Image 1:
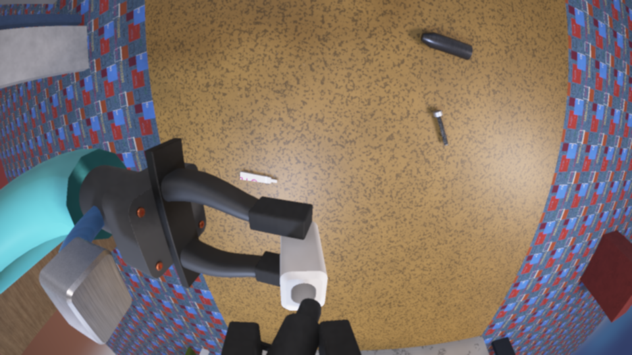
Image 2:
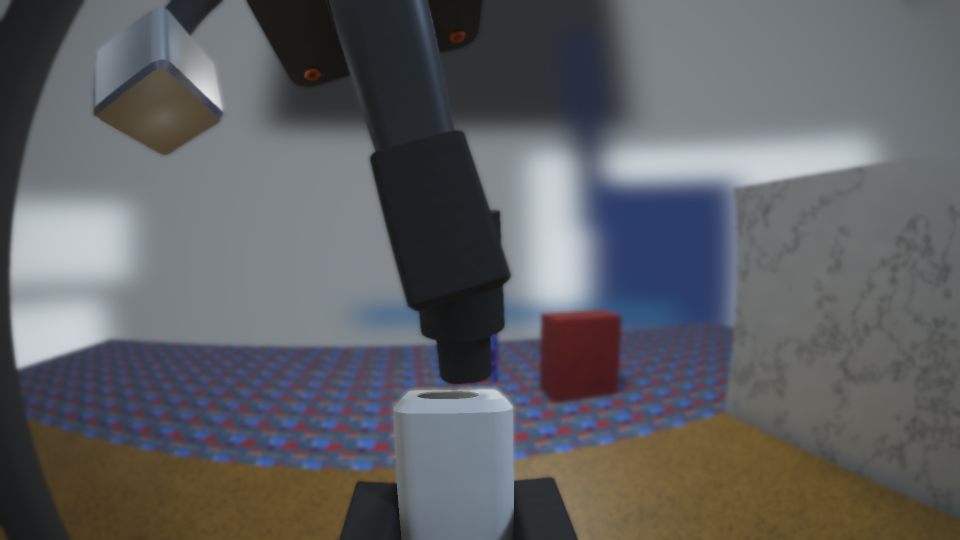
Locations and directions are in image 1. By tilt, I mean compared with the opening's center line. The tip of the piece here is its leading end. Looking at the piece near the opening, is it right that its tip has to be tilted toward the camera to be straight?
Yes

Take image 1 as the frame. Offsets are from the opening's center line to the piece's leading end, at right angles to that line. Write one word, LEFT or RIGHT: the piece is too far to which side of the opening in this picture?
RIGHT

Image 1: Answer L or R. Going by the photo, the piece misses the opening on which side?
R

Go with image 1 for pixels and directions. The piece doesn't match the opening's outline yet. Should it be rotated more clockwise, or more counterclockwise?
It should be rotated more clockwise.

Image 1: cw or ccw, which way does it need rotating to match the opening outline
cw

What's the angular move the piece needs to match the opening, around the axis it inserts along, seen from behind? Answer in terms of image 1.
3 degrees clockwise

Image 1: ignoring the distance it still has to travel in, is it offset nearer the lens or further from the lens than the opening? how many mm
further from the lens, 4 mm

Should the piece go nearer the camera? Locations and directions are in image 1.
Yes

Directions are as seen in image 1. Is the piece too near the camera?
No

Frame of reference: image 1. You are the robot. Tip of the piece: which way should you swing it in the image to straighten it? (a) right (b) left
b

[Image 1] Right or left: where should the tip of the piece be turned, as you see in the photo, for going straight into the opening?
left

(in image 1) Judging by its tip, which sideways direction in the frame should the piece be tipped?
Left
